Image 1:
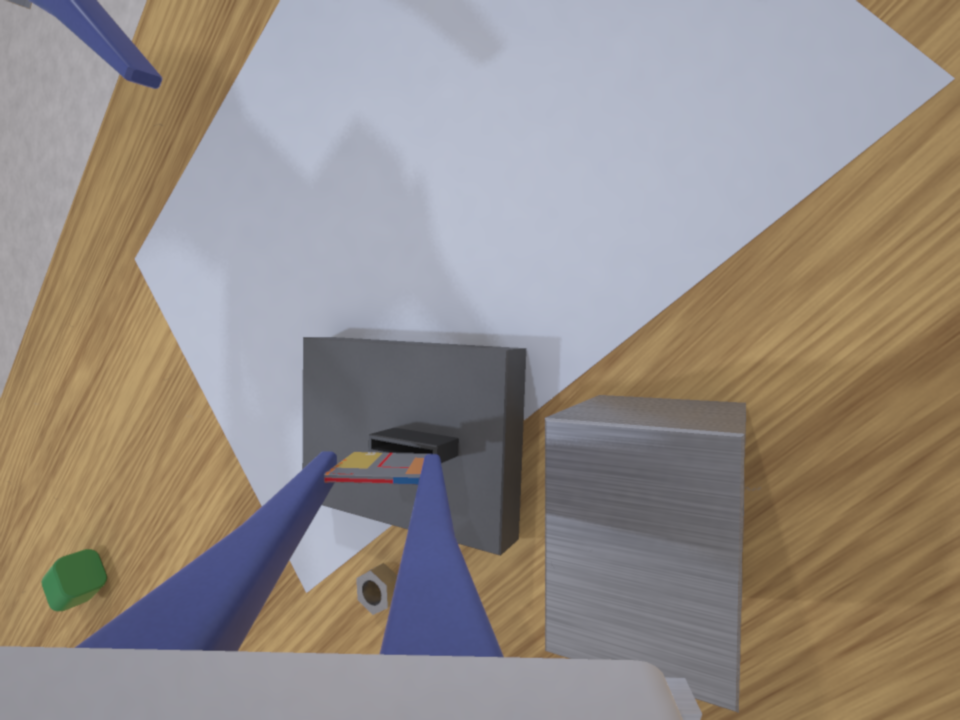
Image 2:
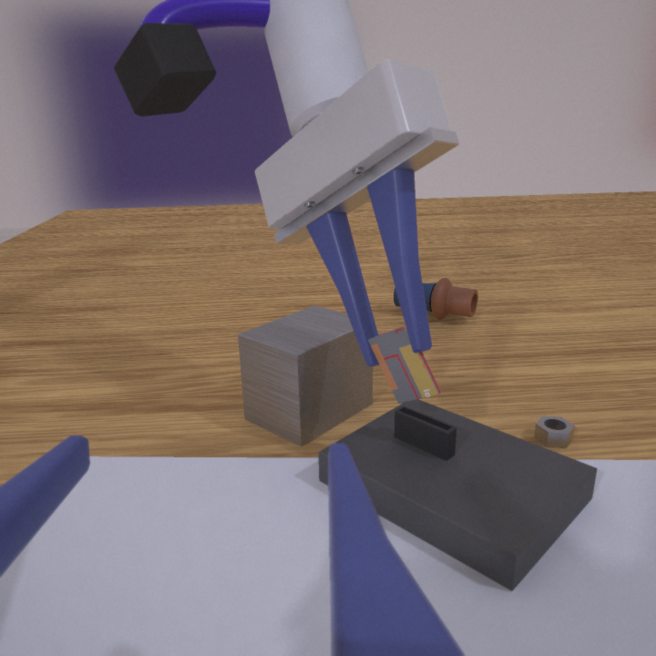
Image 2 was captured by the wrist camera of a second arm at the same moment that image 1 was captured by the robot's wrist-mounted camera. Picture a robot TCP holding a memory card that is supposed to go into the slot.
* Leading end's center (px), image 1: x=392, y=456
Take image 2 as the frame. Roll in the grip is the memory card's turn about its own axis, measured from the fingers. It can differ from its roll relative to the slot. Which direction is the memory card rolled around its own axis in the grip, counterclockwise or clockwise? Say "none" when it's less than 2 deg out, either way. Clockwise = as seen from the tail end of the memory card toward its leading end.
none
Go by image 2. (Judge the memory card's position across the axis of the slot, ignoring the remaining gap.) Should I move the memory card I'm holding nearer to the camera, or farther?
I should move it nearer.
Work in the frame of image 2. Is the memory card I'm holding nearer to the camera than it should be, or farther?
It's farther than it should be.
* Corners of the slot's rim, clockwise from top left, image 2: x=398, y=410, x=403, y=407, x=452, y=426, x=447, y=430
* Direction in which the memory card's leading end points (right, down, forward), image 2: [0.43, 0.90, 0.05]
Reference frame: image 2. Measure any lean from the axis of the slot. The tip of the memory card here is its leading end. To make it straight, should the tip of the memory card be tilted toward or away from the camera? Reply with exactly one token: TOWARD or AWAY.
AWAY
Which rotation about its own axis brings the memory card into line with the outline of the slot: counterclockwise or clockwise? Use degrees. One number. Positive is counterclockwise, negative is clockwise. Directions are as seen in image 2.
-1
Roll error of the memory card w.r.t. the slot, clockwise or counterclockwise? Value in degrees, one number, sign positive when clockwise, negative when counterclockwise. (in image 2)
-1
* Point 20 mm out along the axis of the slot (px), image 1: x=359, y=463
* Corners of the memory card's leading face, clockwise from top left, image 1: x=354, y=451, x=430, y=454, x=430, y=460, x=353, y=458
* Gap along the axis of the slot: 9 mm
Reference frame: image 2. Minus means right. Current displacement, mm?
3 mm
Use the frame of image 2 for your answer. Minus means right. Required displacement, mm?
-3 mm
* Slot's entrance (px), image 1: x=400, y=449
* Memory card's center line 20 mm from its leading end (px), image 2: x=399, y=357
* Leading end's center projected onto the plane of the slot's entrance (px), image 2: x=418, y=416
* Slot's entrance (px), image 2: x=424, y=418
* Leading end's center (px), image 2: x=419, y=398
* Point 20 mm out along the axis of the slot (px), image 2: x=426, y=376
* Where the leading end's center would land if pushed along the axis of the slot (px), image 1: x=408, y=450
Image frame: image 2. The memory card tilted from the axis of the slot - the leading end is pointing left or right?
Right
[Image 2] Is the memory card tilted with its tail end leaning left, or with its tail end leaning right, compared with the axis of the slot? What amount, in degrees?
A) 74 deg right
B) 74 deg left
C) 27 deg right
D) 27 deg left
D
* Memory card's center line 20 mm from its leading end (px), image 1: x=380, y=469
